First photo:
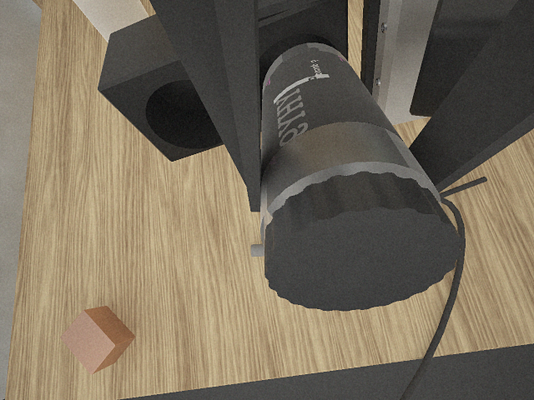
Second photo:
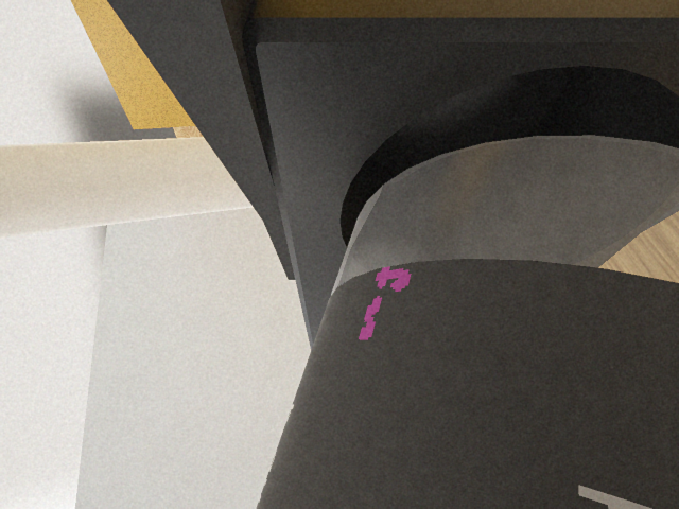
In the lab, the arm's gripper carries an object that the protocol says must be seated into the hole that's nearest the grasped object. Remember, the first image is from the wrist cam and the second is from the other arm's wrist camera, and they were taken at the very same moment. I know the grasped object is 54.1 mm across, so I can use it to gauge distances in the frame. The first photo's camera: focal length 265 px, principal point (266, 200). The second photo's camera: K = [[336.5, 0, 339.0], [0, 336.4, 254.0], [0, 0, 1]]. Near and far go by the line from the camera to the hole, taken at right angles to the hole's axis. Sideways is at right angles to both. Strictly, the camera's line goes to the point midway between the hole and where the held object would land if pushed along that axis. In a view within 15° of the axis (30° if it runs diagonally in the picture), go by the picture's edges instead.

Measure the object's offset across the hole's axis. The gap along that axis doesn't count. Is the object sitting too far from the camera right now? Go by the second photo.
No
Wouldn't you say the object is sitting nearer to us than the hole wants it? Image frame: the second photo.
Yes
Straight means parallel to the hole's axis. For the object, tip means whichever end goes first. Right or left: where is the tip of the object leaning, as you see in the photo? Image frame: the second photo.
right
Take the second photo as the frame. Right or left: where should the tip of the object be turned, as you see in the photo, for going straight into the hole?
left
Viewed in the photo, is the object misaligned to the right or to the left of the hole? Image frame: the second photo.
Right
